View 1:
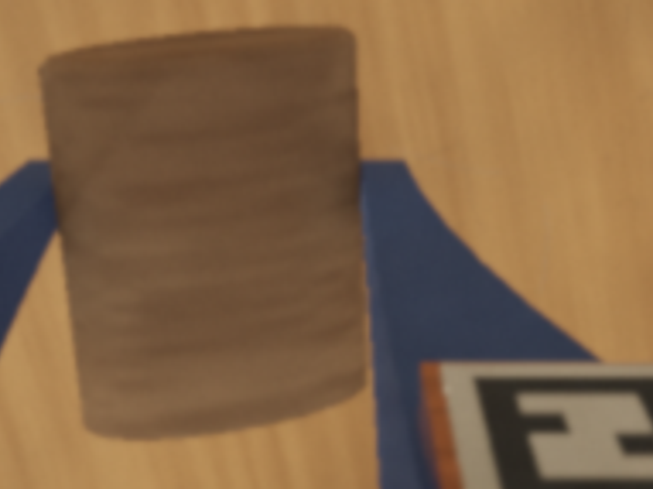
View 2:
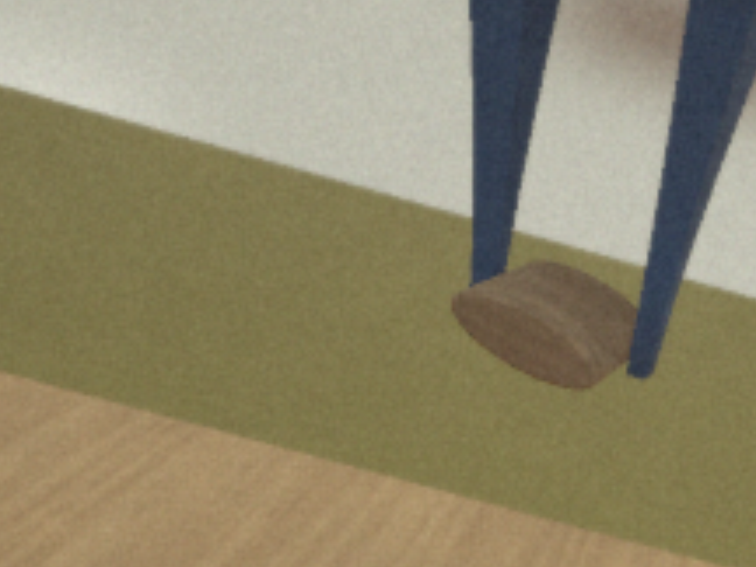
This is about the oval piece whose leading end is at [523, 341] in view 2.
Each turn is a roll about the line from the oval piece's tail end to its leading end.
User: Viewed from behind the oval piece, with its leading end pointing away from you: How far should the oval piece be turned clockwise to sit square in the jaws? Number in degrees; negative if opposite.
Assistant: +14.2
